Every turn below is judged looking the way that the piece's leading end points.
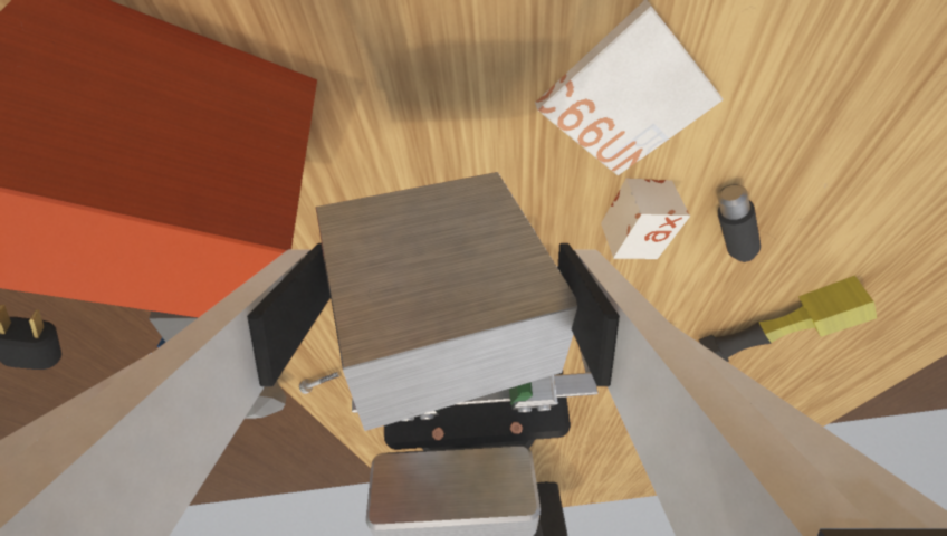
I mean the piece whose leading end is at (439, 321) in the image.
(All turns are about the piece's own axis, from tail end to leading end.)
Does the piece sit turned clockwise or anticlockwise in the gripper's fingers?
anticlockwise
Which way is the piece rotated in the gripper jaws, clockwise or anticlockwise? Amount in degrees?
18 degrees anticlockwise
